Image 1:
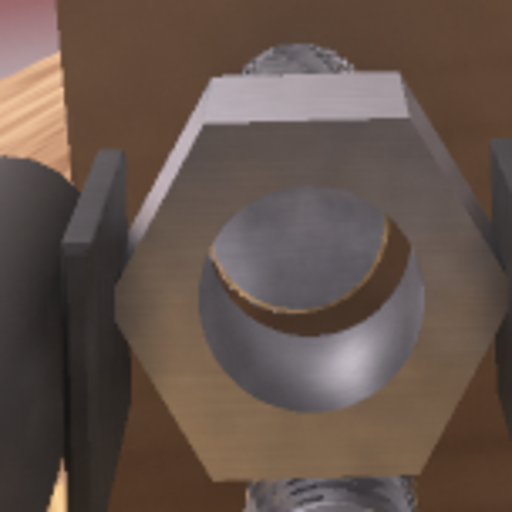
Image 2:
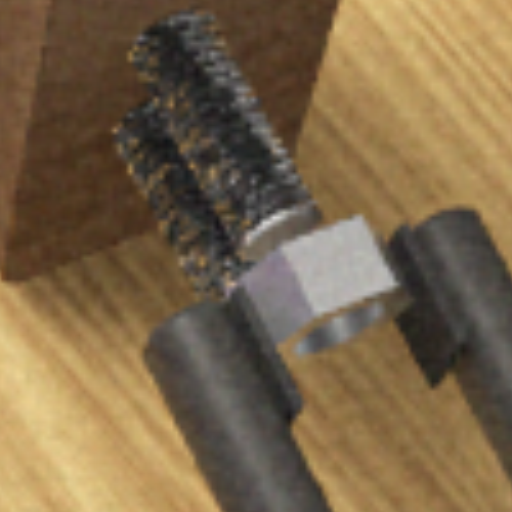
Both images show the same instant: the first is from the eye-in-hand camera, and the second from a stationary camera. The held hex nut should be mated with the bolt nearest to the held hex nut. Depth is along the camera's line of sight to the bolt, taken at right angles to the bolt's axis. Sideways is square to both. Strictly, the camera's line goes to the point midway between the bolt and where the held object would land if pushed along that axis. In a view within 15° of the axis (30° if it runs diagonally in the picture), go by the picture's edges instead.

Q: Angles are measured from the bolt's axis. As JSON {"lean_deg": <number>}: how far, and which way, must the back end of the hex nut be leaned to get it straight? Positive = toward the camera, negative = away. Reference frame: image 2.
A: {"lean_deg": 4}

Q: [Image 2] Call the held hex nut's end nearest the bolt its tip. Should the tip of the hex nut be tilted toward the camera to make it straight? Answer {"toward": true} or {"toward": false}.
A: {"toward": false}

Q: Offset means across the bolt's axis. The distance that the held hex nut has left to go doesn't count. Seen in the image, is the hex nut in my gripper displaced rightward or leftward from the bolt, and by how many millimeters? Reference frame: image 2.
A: Rightward, 0.8 mm

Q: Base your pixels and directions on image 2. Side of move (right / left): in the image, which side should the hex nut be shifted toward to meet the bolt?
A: Left

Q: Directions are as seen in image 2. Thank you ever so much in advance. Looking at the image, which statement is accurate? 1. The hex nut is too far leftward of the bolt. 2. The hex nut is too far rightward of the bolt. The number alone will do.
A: 2
